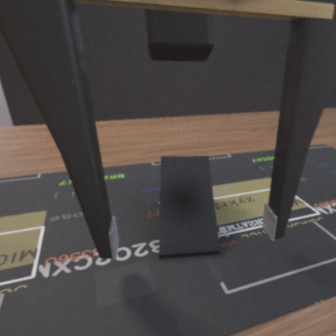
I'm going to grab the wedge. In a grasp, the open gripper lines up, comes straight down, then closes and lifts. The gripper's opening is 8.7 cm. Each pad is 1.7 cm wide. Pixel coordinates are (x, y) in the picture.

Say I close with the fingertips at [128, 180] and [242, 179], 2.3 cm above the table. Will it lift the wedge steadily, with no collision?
Yes.
